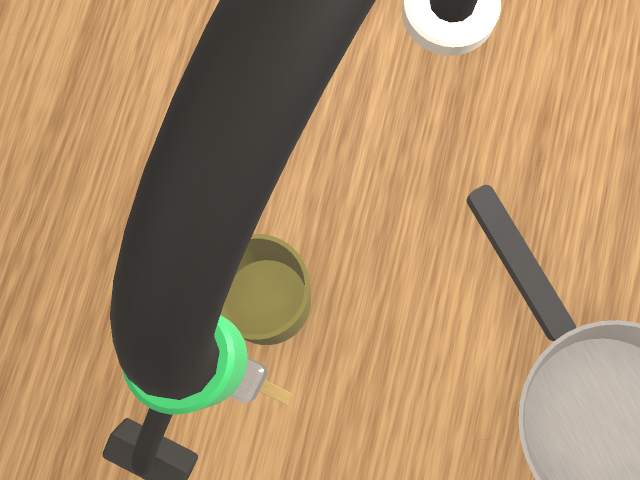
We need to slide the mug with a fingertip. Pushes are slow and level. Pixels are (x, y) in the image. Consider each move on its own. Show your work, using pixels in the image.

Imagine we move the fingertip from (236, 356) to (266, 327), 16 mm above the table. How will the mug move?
Center of mass: (257, 289)
Looking along the push, its line passes 25 mm right of the center of mass.
Pushing on the right turns it counterclockwise.
Answer: It slides, and turns counterclockwise by about 15° (seen from above).

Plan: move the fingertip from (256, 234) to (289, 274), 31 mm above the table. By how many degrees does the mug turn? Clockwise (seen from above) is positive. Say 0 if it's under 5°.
Center of mass: (257, 289)
Looking along the push, its line passes 29 mm left of the center of mass.
Pushing on the left turns it clockwise.
Answer: 37
